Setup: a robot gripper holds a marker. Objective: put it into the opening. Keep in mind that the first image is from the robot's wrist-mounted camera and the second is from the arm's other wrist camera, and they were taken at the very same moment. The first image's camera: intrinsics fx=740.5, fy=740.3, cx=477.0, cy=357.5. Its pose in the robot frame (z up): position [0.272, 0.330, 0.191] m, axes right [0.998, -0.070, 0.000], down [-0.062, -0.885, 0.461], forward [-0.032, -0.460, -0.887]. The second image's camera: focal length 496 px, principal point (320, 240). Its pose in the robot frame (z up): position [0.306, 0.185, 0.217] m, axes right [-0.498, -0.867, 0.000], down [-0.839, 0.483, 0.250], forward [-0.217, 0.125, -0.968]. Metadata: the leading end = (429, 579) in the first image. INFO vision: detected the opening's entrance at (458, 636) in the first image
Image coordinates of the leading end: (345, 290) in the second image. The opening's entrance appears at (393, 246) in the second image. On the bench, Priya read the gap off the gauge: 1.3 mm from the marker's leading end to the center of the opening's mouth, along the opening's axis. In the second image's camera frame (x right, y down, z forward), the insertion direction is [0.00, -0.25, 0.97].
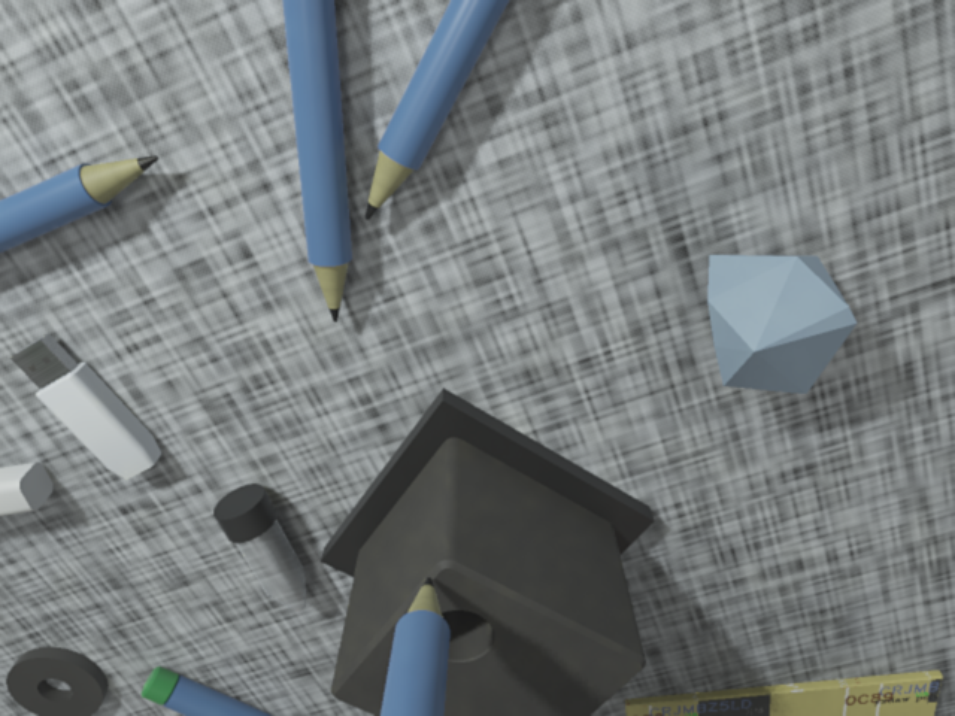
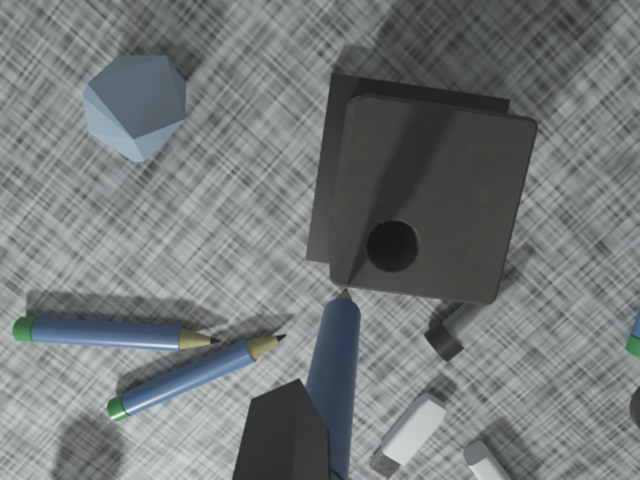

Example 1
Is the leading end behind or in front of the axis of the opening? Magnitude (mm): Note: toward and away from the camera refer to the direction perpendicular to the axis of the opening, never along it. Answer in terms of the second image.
9.2 mm behind
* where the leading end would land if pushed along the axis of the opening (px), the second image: (345, 288)
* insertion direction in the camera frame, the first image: [0.00, -0.46, 0.89]
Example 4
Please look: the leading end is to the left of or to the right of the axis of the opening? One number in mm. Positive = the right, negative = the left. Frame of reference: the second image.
-19.2
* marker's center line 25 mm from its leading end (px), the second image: (340, 326)
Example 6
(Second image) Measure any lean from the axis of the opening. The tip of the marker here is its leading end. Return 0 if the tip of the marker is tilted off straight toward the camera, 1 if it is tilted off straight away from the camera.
0
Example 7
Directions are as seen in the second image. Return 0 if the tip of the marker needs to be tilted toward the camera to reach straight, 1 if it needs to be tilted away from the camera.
1
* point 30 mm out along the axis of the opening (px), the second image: (409, 275)
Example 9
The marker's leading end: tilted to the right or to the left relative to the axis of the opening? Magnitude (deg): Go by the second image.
7.5° right
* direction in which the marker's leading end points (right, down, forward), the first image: [0.01, -0.34, 0.94]
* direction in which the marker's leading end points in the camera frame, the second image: [0.11, -0.32, 0.94]
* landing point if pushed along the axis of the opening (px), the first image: (429, 575)
